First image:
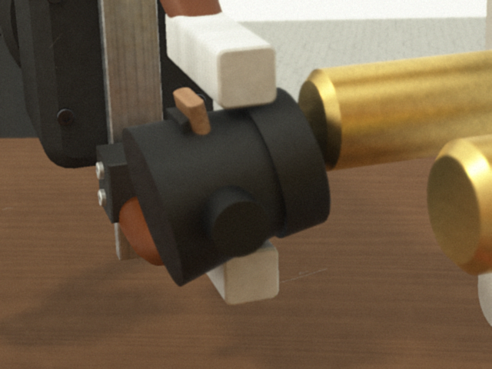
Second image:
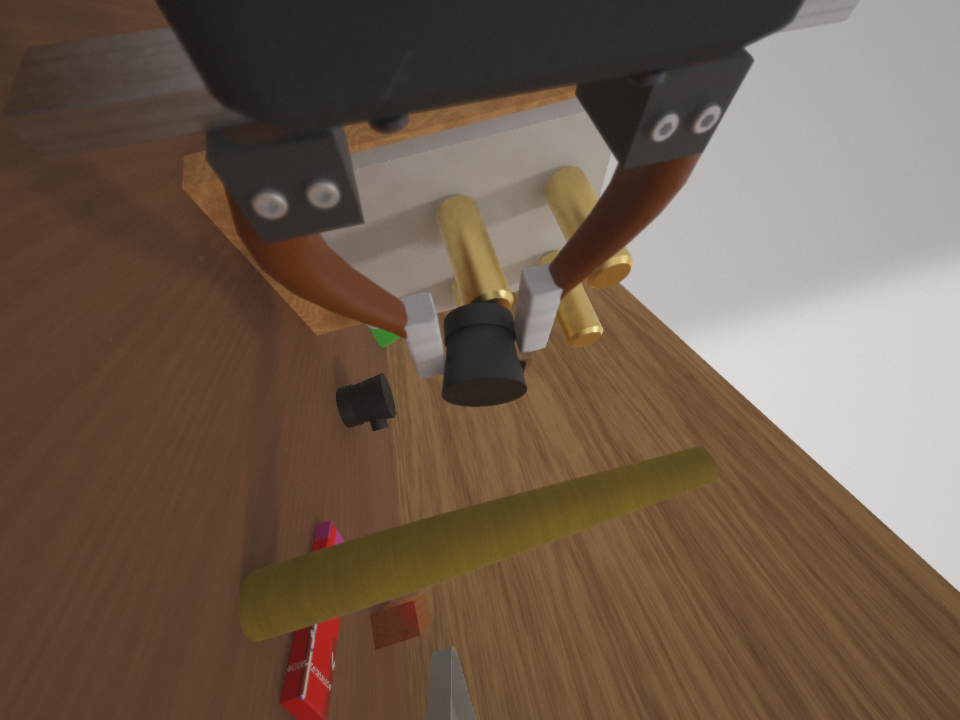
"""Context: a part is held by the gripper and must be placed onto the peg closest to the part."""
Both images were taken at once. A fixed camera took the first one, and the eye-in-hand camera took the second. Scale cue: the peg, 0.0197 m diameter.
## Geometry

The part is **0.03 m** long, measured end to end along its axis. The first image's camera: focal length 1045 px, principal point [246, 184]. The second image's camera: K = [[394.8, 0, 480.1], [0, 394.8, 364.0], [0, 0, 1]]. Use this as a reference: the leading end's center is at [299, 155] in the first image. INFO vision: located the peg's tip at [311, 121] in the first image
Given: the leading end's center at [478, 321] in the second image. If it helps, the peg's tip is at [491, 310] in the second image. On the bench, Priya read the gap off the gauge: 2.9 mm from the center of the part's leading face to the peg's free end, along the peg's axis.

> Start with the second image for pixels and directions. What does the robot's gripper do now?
Swing the part's tail end 12 degrees right, pivoting on its leading end. Shift the part 0.0062 m right. Then slide it straight on.
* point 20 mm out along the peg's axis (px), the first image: [211, 134]
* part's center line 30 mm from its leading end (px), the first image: [152, 207]
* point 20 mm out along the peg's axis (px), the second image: [506, 353]
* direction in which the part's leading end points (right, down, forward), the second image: [-0.07, -0.91, 0.40]
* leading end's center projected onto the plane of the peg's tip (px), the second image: [476, 315]
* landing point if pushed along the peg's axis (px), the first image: [313, 153]
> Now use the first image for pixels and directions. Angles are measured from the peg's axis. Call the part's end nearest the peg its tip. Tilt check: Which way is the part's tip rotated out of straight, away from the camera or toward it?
The tip is rotated 3° toward the camera.
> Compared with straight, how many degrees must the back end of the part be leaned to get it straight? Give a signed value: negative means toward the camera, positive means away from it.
-3°
